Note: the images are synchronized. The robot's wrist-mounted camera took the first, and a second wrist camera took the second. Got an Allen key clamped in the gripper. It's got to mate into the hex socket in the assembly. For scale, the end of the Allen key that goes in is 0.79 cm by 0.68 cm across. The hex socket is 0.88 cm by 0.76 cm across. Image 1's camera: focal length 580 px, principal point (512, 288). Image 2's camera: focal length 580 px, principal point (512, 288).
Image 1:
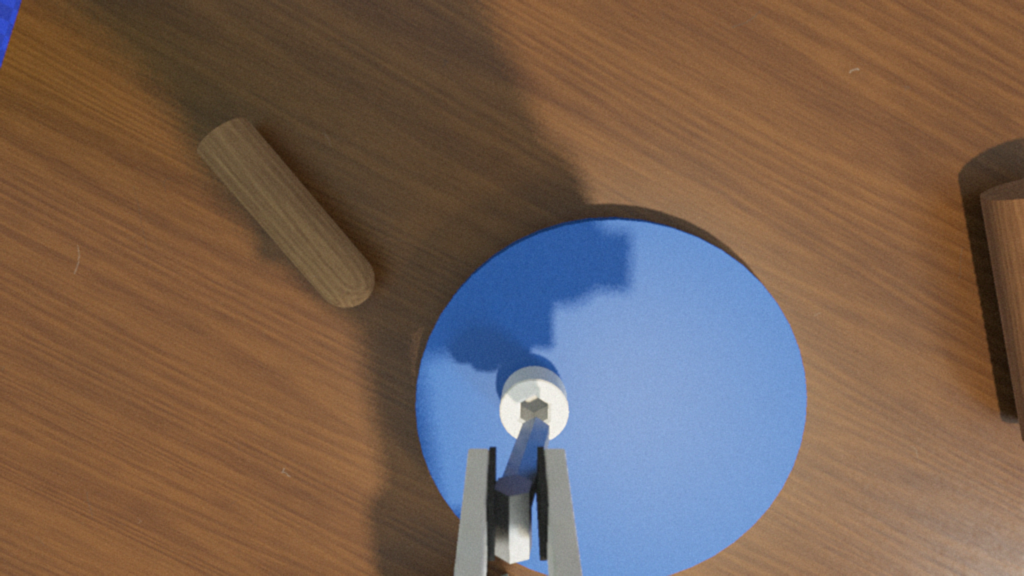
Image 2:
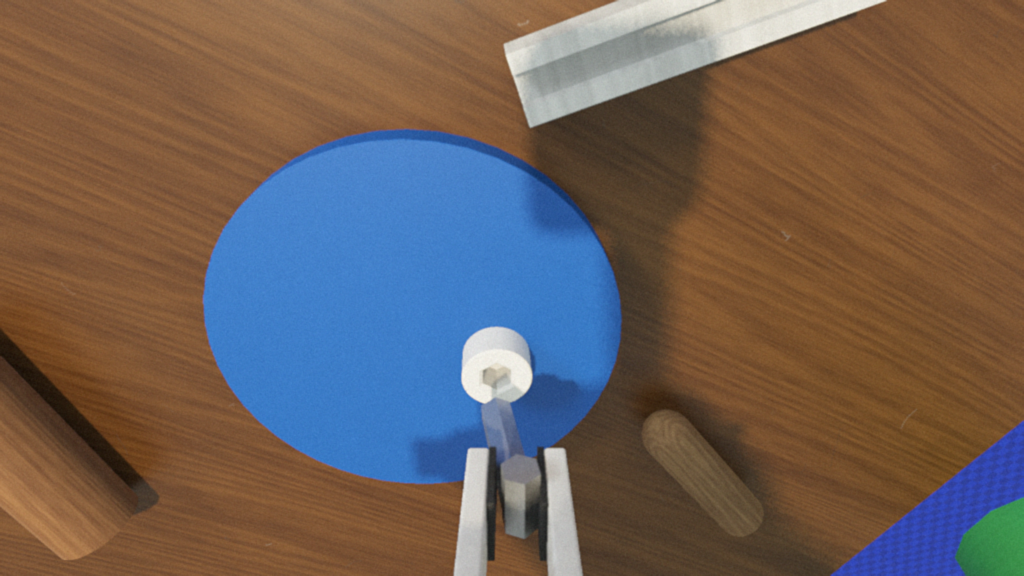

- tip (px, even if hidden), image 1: (536, 430)
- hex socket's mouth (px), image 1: (533, 411)
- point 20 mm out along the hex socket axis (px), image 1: (533, 447)
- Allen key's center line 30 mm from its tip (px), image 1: (514, 500)
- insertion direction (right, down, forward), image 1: [0.04, -0.20, 0.98]
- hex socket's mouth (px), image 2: (497, 378)
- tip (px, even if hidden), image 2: (495, 408)
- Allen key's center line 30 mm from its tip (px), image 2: (519, 505)
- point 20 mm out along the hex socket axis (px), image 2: (498, 434)
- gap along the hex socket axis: 11.3 mm
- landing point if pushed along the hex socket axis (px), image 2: (494, 379)
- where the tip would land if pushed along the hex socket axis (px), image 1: (536, 411)

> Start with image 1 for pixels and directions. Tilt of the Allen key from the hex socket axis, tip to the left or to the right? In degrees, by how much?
right, 8 degrees

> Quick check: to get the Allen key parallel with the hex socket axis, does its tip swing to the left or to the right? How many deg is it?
left, 8 degrees

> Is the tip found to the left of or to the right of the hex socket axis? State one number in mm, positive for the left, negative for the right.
-0.6
